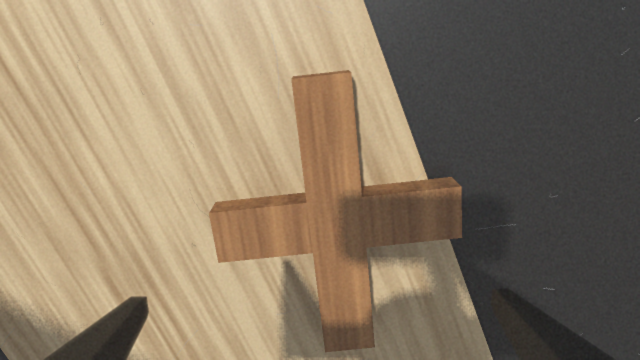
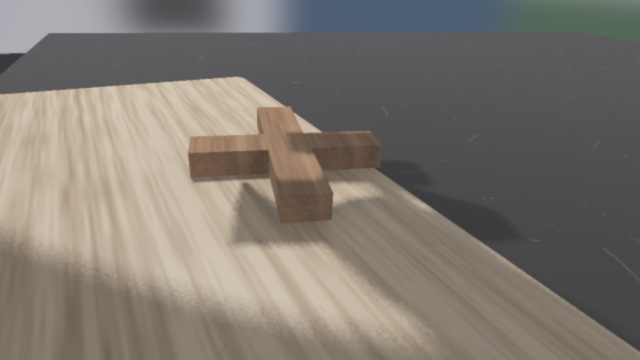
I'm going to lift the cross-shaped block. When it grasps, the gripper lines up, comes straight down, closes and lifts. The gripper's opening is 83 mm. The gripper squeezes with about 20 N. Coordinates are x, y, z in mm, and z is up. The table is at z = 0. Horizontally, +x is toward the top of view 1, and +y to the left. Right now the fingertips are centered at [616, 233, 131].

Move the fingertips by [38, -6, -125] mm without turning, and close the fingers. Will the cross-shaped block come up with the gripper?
Yes.
